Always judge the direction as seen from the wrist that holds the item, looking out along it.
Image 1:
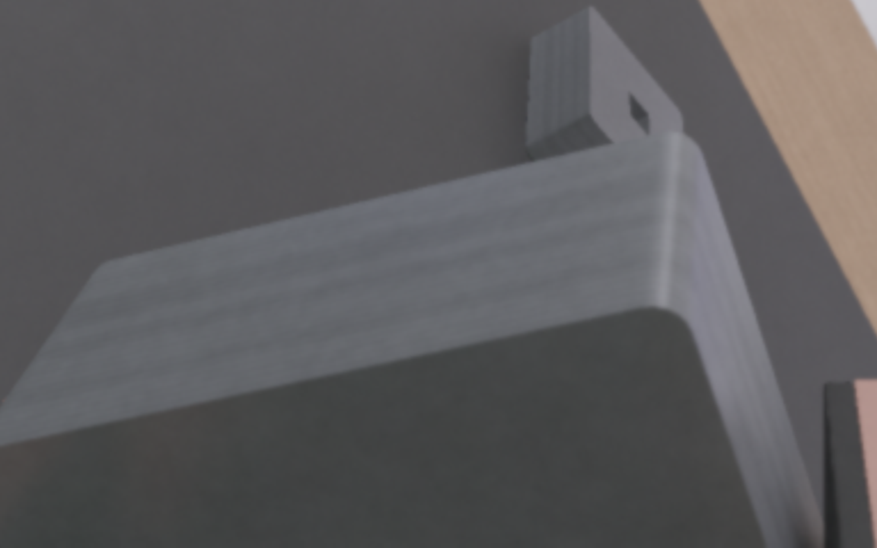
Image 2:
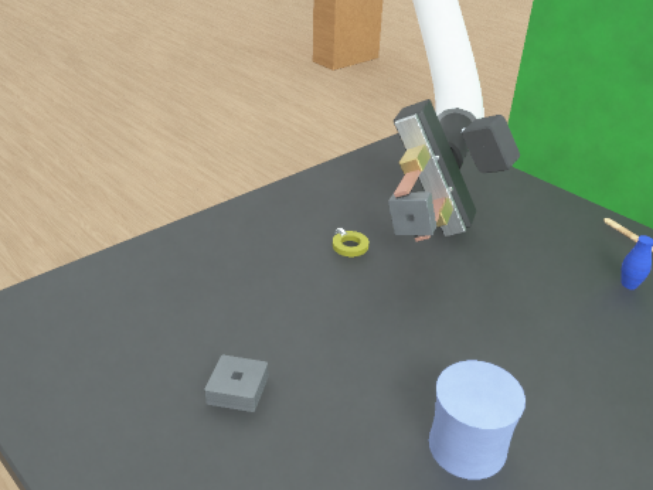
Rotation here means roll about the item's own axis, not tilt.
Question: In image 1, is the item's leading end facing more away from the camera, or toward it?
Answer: Away
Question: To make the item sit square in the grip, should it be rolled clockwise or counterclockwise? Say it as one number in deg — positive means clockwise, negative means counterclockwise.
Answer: 14
